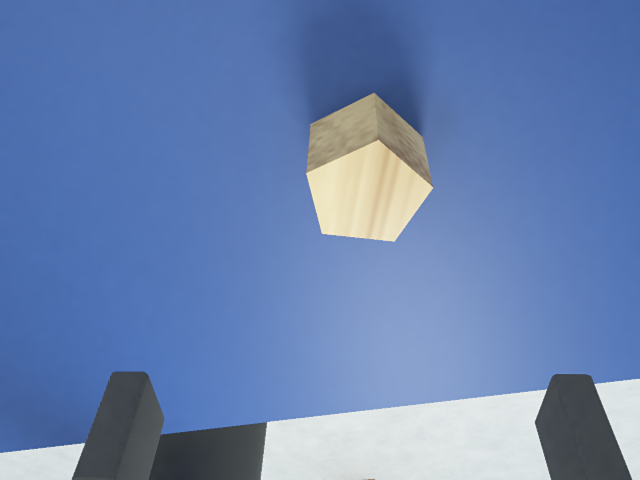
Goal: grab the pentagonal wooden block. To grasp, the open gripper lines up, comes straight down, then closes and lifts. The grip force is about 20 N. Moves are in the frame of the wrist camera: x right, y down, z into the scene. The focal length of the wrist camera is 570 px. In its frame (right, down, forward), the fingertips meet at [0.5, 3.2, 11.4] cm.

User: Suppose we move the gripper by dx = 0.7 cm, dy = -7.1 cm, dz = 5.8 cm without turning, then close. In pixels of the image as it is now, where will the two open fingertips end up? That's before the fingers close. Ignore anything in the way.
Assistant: [235, 109] and [491, 105]

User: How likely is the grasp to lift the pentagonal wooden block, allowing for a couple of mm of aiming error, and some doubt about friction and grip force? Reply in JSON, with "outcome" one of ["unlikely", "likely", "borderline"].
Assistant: {"outcome": "unlikely"}
